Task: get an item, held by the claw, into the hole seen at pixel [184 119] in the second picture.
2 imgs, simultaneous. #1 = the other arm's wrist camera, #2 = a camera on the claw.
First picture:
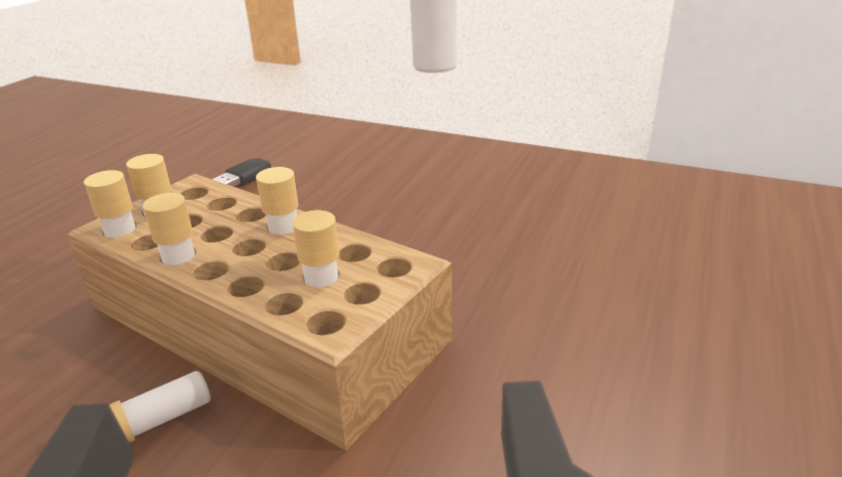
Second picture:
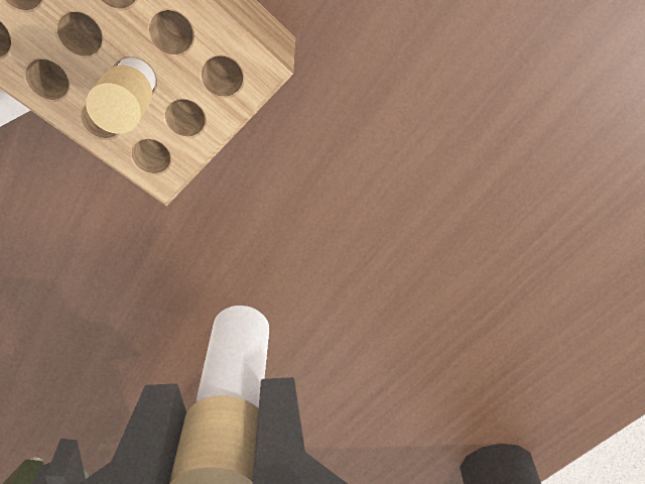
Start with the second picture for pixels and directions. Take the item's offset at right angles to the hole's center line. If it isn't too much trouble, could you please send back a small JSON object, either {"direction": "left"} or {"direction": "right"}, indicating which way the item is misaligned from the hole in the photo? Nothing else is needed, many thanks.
{"direction": "right"}
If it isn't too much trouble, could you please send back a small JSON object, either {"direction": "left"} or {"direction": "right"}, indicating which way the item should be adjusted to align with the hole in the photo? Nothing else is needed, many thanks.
{"direction": "left"}
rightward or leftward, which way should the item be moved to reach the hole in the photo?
leftward
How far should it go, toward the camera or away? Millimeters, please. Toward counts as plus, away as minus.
+4 mm
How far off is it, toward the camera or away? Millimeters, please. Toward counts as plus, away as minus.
-4 mm
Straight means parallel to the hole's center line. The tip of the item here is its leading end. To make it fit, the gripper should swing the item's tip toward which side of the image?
Left
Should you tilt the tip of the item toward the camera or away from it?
toward
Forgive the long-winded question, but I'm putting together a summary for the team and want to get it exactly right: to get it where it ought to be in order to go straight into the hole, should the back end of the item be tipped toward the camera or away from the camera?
Away
